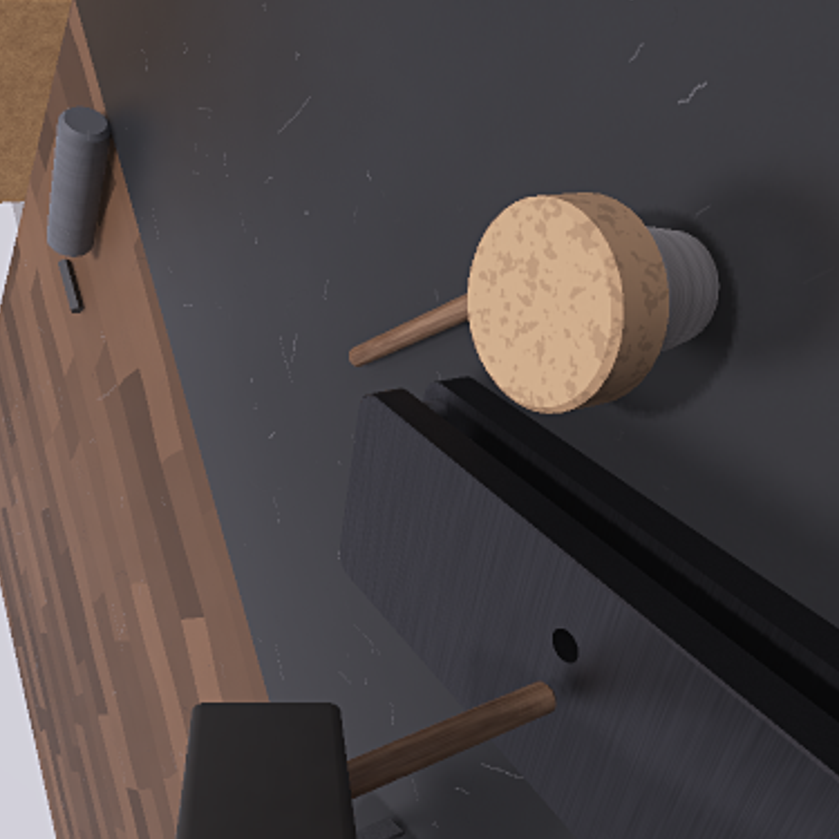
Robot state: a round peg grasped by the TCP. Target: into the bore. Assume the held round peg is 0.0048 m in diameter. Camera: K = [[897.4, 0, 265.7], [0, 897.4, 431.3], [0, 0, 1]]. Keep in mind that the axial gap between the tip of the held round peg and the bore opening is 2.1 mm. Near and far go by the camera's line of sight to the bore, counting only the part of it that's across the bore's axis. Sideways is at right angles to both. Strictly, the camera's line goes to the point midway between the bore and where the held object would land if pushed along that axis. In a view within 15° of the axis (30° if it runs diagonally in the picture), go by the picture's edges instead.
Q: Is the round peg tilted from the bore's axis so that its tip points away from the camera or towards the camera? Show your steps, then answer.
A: If it were straight, the round peg would be seen about 53° from end-on
It's seen about 58° from end-on
Its rear end leans 58 - 53 = 5° away from the camera, so its tip points towards the camera
Answer: Towards

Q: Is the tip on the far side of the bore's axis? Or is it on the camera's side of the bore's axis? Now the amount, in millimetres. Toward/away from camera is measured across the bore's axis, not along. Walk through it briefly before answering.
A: Tip at (549, 694), bore at (565, 645)
Gap along the axis ≈ 2.1 mm
Pushed straight in, it lands at (559, 690)
Its miss has a component of 23.5 px away from the camera
Scale that way ≈ 4.2 px/mm
Offset = 23.5 / 4.2 = 5.6 mm
Answer: Far side, 5.6 mm

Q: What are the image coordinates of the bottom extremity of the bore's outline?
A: (573, 663)

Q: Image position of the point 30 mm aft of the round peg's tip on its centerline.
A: (377, 768)

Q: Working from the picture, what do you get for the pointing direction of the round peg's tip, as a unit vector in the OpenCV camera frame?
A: [0.90, -0.23, 0.36]

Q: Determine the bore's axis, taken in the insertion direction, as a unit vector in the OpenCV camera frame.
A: [0.89, -0.17, 0.42]

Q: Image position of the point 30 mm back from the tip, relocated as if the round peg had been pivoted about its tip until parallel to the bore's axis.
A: (381, 759)
